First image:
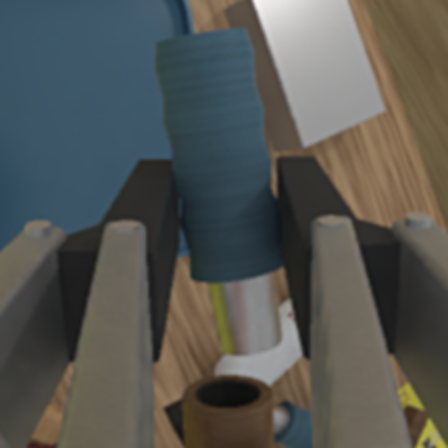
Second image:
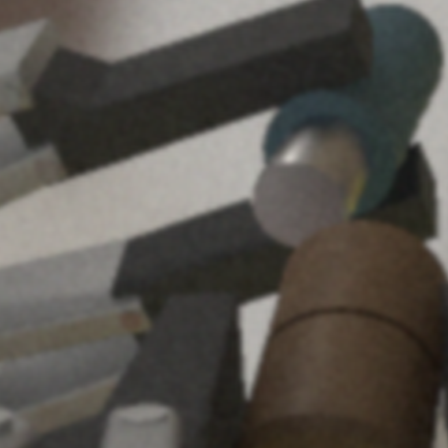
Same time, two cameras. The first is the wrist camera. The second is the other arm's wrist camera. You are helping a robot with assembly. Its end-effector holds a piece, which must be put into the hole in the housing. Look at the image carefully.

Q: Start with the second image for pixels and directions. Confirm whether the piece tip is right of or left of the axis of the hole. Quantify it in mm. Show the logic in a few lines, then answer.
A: Tip at (298, 205), hole at (367, 290)
Gap along the axis ≈ 19.4 mm
Pushed straight in, it lands at (277, 276)
Its miss has a component of 91.1 px left
Scale that way ≈ 6.86 px/mm
Offset = 91.1 / 6.86 = 13.3 mm
So: Left, 13.3 mm
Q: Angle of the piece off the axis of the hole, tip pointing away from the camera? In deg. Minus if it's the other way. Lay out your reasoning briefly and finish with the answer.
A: Tip at (298, 205)
50 mm back along its center line: (366, 94)
If it were straight, that would be at (340, 66)
The difference has a component of 19.5 px farther from the camera
At about 4.6 px/mm, that's 19.5 / 4.6 = 4.2 mm
Its tail end leans asin(4.2 / 50) = 5° that way, so its tip points closer to the camera
So: -5
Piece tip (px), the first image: (251, 344)
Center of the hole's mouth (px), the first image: (227, 393)
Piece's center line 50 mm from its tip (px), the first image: (217, 143)
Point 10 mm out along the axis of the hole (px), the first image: (227, 359)
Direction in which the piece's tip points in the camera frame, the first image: [0.16, 0.99, -0.01]
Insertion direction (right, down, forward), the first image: [0.02, 1.00, 0.05]
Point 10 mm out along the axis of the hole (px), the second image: (375, 251)
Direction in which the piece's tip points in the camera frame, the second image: [-0.23, 0.39, -0.89]
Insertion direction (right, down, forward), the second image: [-0.13, 0.50, -0.86]
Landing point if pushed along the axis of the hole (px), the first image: (252, 413)
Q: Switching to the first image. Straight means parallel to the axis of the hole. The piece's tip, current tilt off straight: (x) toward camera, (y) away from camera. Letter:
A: x
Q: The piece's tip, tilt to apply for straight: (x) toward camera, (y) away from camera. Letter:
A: y
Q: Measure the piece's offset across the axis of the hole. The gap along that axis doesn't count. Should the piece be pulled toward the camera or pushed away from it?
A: pushed
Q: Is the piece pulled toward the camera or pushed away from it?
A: pulled
